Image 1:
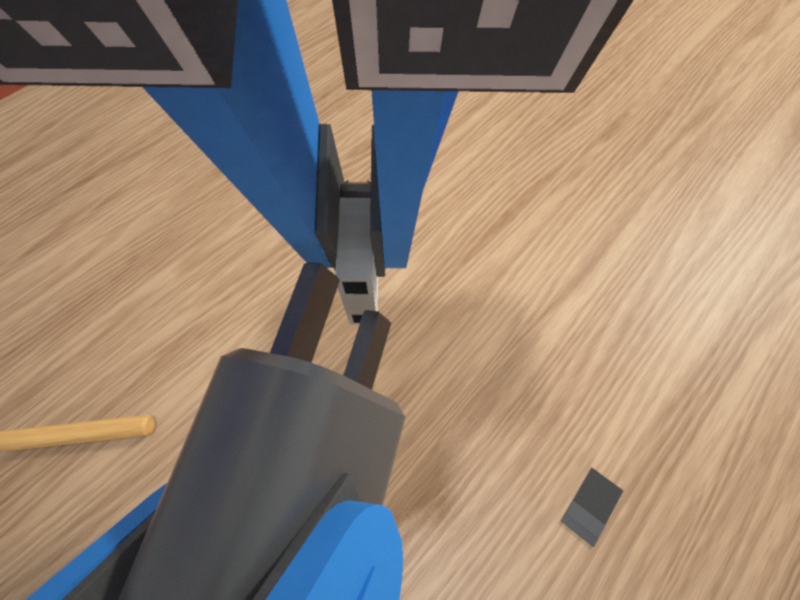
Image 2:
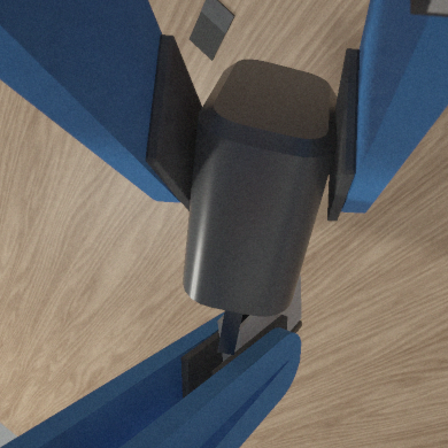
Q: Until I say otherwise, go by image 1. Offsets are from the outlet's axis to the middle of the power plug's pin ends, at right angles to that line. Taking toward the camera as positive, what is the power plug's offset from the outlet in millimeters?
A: 12.4 mm
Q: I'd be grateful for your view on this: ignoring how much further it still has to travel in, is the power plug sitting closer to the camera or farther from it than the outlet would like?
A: closer
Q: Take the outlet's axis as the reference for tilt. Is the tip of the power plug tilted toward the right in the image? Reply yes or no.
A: yes
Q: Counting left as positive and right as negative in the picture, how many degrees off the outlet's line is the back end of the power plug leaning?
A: 15°
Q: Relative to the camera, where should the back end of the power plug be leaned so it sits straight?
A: Toward the camera
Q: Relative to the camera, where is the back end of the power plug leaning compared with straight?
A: Away from the camera
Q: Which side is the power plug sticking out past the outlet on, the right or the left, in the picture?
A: left
